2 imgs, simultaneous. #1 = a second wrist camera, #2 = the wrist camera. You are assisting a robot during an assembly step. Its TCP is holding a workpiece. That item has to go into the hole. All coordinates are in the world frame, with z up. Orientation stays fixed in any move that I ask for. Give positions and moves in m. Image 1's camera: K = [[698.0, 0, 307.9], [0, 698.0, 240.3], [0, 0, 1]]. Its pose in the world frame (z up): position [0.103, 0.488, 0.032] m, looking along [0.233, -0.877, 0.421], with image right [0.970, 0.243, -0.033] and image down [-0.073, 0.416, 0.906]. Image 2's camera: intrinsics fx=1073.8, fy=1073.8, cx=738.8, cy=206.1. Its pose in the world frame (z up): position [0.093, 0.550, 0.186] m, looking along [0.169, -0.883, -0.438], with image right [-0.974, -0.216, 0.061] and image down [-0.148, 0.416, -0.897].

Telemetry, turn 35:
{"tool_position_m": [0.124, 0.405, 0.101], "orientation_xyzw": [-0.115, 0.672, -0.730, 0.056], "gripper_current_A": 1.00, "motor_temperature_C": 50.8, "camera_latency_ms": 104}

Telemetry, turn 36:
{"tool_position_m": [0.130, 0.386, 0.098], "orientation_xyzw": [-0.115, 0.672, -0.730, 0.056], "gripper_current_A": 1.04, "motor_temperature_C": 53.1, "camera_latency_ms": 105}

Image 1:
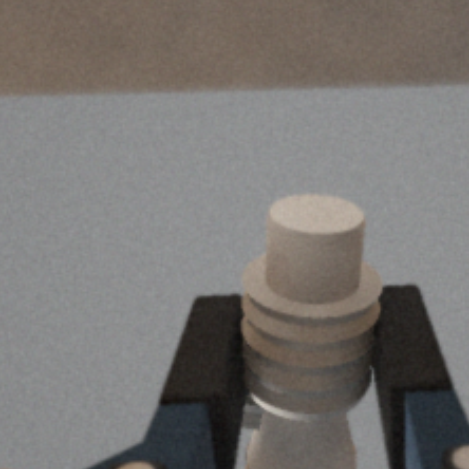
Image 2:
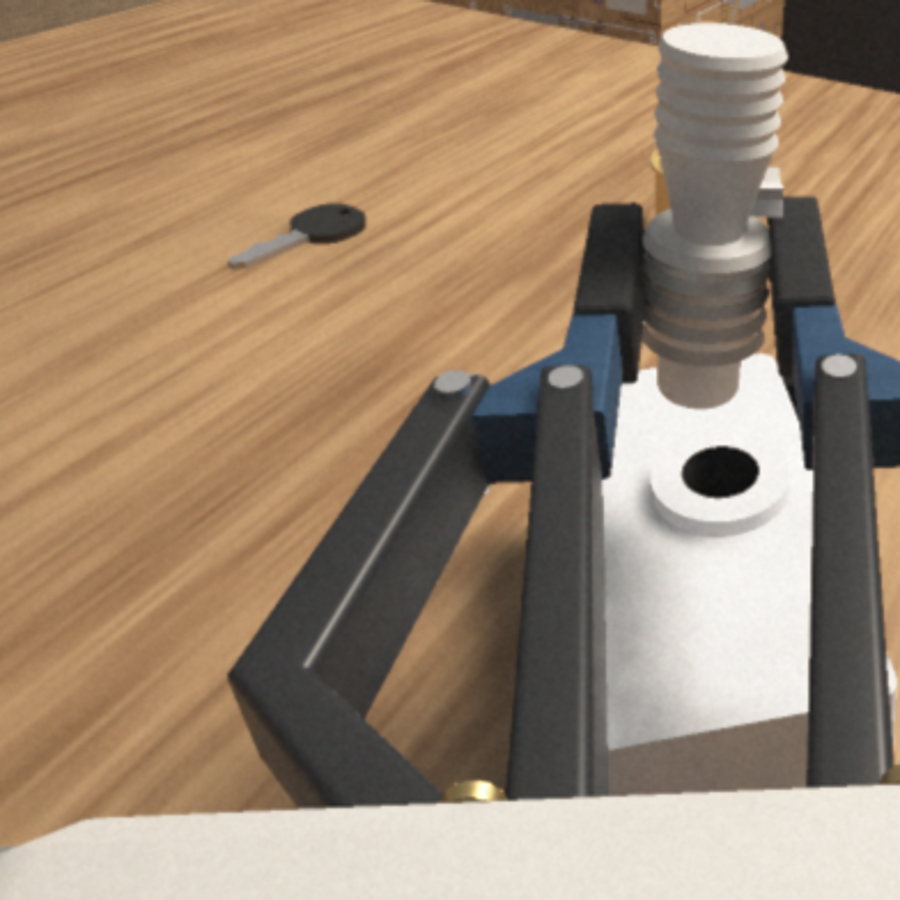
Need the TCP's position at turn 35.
[0.124, 0.405, 0.101]
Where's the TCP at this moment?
[0.130, 0.386, 0.098]
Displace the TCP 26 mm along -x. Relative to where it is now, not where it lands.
[-0.026, 0.000, 0.000]
